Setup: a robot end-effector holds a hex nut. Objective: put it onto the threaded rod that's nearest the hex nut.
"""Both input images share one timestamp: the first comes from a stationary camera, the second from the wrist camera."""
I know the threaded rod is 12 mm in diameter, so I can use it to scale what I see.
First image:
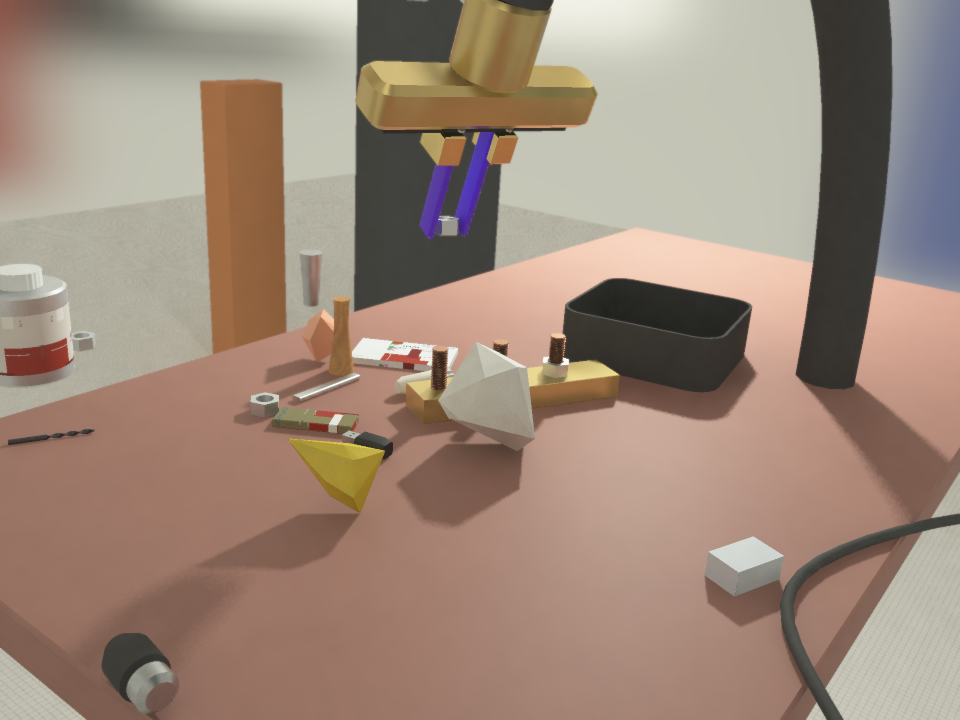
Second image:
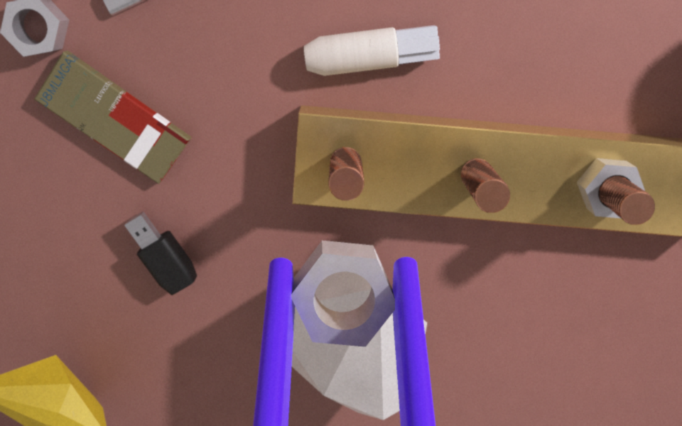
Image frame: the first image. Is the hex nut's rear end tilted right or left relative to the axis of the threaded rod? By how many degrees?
left, 0.2°

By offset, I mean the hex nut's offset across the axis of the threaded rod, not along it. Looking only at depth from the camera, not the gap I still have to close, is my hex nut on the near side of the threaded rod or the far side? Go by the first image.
It's on the near side.

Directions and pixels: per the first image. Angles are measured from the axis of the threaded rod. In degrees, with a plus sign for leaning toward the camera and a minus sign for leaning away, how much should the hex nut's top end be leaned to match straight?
+4.6°

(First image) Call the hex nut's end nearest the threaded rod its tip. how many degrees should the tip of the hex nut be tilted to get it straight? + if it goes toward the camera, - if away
-4.6°
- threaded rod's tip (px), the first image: (440, 348)
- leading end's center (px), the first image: (443, 233)
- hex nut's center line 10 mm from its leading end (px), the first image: (444, 218)
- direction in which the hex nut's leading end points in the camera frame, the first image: [-0.05, 0.96, 0.28]
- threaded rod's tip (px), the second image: (346, 184)
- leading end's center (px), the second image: (342, 284)
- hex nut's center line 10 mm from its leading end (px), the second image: (344, 300)
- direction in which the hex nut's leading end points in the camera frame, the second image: [-0.04, -0.23, 0.97]
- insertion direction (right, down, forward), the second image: [0.00, -0.30, 0.95]
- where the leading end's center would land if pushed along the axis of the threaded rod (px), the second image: (342, 184)
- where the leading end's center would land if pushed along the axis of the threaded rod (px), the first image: (438, 348)
